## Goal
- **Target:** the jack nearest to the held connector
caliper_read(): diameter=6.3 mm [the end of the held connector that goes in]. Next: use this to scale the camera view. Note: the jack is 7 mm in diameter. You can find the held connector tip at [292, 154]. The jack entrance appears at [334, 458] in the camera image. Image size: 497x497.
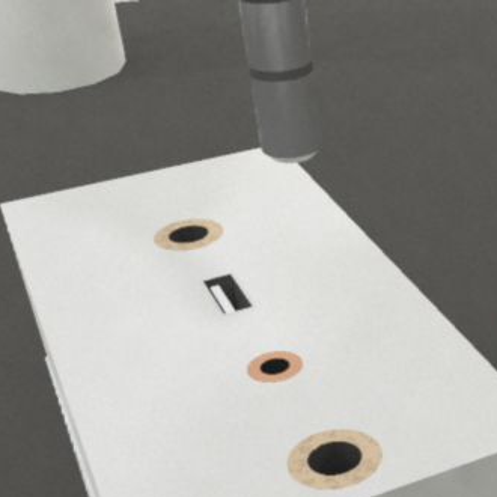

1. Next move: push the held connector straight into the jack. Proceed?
Yes. It's lined up and straight, so guide it straight in.
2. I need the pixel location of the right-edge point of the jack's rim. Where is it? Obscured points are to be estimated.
[362, 454]
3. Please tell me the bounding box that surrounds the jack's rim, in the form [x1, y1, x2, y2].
[307, 441, 362, 475]
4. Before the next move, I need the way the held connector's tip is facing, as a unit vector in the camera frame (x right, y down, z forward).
[0.03, 0.82, 0.57]
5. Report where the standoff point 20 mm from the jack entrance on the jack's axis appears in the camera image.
[316, 325]
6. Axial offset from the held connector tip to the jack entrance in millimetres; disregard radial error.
41.1 mm
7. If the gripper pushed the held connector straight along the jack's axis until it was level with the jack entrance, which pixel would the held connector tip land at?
[334, 458]
